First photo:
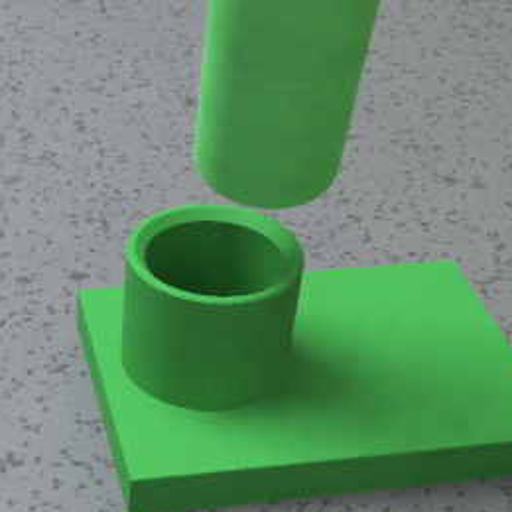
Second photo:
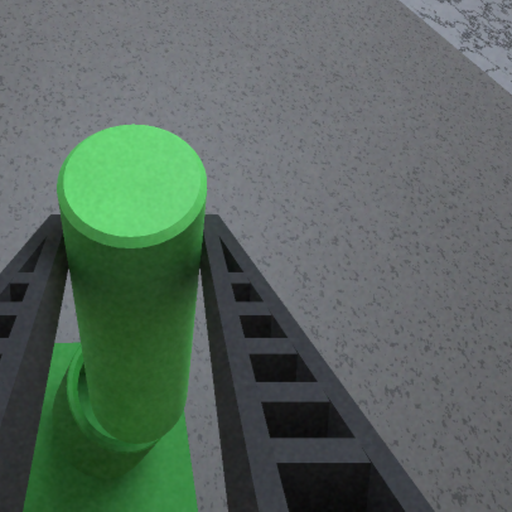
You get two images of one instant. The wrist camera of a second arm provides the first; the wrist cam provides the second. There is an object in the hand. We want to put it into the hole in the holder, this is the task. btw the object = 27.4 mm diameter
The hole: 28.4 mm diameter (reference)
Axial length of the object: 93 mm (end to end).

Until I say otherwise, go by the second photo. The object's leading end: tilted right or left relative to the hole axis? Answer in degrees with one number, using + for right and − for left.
+15

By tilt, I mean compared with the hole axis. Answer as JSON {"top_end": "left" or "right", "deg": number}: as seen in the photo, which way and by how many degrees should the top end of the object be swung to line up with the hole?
{"top_end": "right", "deg": 15}

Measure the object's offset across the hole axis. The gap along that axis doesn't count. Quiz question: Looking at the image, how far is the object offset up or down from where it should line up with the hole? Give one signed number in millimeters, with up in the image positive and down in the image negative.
-7.6 mm

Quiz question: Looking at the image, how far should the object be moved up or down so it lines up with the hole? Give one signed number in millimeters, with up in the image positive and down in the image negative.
+7.6 mm

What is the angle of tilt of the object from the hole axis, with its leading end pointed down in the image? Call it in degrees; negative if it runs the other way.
+2

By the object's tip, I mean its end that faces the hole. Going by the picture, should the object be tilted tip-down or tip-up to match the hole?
tip-up

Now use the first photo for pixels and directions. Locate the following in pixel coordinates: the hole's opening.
(215, 250)

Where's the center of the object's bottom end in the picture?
(265, 160)

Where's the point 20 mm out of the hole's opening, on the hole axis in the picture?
(225, 159)

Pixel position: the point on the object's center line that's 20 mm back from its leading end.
(280, 76)

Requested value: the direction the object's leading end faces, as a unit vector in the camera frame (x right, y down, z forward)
[0.00, 0.51, 0.86]

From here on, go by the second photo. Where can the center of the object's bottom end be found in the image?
(138, 387)

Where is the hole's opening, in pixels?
(123, 384)

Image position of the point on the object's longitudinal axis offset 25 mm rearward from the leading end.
(137, 347)

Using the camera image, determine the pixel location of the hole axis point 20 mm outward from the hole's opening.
(140, 359)

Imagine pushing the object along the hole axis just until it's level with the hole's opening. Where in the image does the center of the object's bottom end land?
(121, 412)

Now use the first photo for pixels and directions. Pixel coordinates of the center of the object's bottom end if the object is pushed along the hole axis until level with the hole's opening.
(253, 251)
